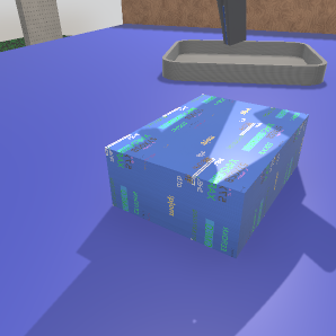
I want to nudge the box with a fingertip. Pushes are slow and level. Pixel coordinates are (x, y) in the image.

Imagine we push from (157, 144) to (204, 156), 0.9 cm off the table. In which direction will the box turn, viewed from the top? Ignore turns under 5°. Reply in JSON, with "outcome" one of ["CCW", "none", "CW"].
{"outcome": "CW"}
